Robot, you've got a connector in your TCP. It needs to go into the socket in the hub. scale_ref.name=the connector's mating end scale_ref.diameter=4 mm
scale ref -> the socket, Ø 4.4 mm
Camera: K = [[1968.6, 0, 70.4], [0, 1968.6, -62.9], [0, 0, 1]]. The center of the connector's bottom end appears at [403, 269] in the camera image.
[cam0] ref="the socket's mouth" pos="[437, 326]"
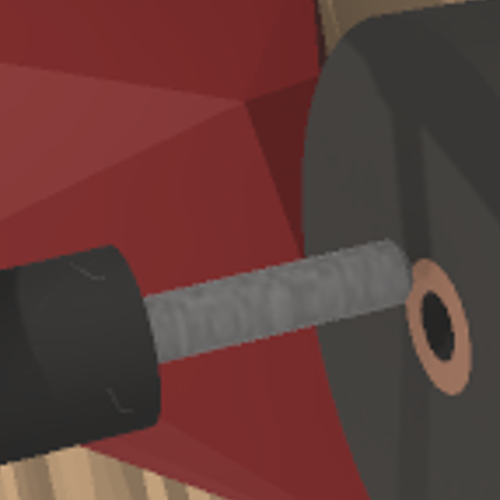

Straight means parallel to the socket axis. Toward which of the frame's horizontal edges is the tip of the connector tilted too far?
Toward the top edge
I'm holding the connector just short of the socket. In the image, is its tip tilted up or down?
Up
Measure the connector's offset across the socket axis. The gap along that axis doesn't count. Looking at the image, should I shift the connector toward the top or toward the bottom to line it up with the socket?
Shift it toward the bottom of the image.
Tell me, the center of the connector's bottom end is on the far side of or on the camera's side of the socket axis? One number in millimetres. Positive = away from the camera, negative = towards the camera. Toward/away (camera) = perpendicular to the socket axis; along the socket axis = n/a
0.6
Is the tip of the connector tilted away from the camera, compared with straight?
No
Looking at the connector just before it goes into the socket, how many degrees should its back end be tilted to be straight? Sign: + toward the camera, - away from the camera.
+1.8°
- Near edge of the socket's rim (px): [452, 323]
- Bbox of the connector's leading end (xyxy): [393, 247, 413, 291]
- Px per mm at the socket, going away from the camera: 6.7
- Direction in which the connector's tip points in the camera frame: [0.95, -0.18, 0.25]
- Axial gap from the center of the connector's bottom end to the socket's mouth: 1.1 mm
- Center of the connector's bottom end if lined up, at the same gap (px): [422, 329]
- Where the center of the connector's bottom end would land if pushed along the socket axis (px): [419, 266]
